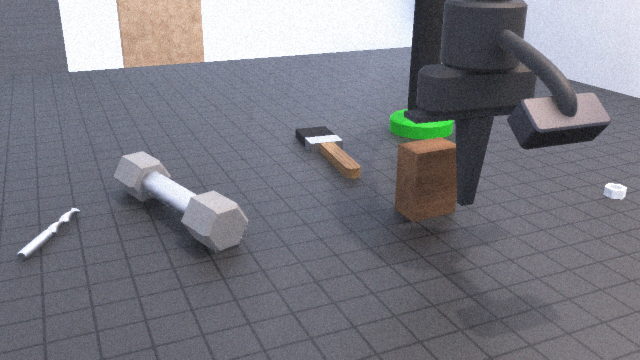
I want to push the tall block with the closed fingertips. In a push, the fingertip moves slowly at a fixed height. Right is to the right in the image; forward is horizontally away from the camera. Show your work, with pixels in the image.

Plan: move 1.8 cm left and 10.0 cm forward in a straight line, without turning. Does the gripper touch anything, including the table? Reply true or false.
Path of the gripper's tip: (465, 204) to (427, 166)
Height above the table: 2.9 cm to 2.9 cm
After 3.4 cm, a finger hits the tall block at (442, 149).
Answer: true
